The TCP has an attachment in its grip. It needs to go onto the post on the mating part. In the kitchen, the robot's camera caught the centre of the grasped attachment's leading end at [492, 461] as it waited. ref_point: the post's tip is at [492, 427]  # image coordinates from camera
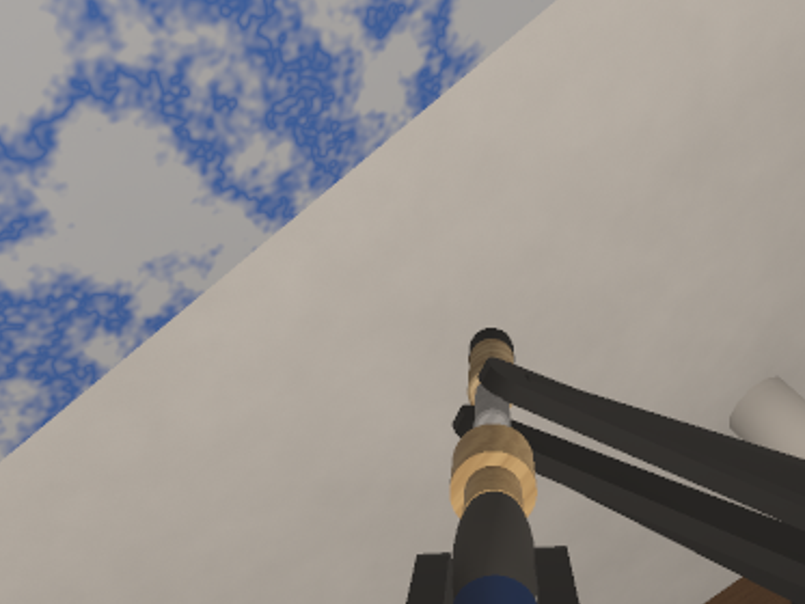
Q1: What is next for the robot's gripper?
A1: It's lined up and straight, so push it straight on.
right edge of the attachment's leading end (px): [533, 461]
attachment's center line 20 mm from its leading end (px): [493, 510]
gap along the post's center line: 17.3 mm
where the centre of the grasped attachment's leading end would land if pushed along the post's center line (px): [492, 427]
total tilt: 0°
